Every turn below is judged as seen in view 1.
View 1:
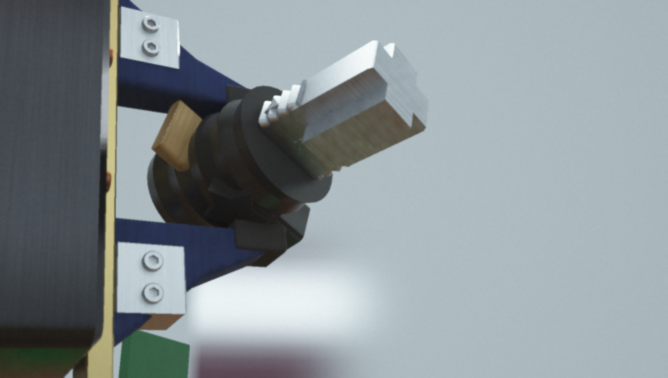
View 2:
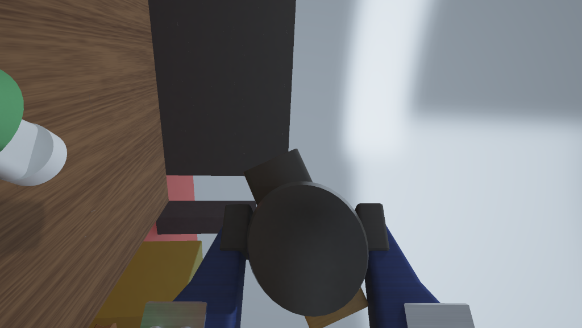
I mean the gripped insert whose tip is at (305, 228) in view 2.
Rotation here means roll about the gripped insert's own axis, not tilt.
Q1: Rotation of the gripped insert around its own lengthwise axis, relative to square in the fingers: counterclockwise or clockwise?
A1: Clockwise
